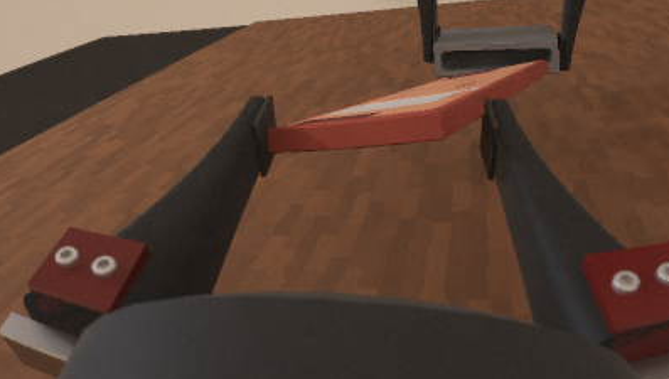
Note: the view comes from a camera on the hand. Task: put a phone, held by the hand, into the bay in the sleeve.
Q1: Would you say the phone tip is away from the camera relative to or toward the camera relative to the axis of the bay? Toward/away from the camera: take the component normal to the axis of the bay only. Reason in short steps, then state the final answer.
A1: Tip at [494, 75], bay at [496, 59]
Gap along the axis ≈ 15.6 mm
Pushed straight in, it lands at [495, 67]
Its miss has a component of 7.7 px away from the camera
Scale that way ≈ 1.82 px/mm
Offset = 7.7 / 1.82 = 4.2 mm
Answer: away

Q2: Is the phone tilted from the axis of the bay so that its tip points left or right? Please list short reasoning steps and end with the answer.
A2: Tip at [494, 75]
50 mm back along its center line: [460, 90]
If it were straight, that would be at [489, 112]
The difference has a component of 32.0 px left
At about 2.47 px/mm, that's 32.0 / 2.47 = 13.0 mm
Its rear end leans asin(13.0 / 50) = 15° that way, so its tip points right
Answer: right

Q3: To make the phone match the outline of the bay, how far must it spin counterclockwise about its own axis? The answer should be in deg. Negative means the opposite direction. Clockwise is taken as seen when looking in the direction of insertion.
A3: -11

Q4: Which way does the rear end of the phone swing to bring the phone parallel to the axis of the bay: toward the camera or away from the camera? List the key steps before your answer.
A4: Tip at [494, 75]
50 mm back along its center line: [460, 90]
If it were straight, that would be at [489, 112]
The difference has a component of 15.7 px toward the camera
At about 2.3 px/mm, that's 15.7 / 2.3 = 6.8 mm
Its rear end leans asin(6.8 / 50) = 8° that way, so its tip points away from the camera
Answer: away

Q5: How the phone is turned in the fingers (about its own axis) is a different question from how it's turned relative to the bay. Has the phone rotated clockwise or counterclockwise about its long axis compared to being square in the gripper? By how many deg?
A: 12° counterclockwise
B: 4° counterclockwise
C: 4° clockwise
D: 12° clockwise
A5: A

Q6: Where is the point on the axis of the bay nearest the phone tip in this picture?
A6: [495, 67]
